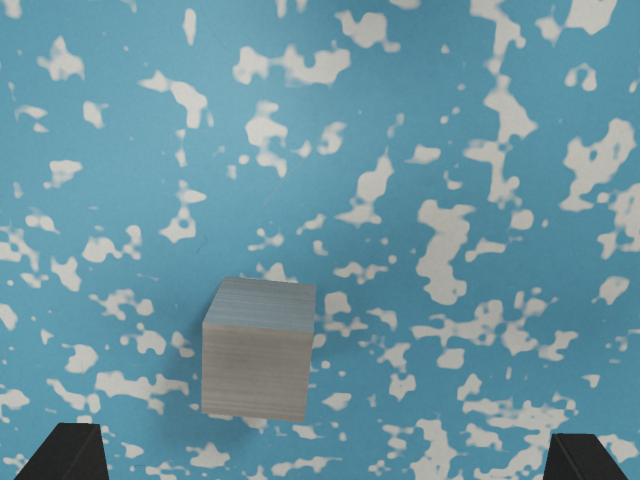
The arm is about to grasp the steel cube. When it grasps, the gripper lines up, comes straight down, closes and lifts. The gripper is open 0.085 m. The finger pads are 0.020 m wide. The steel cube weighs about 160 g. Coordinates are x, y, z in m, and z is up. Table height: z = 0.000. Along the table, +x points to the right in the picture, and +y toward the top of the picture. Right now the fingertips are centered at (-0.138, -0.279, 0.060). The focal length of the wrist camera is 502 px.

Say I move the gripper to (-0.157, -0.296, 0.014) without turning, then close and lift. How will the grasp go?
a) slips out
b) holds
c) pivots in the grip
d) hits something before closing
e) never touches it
b

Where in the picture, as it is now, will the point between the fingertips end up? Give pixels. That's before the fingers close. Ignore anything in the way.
(261, 392)
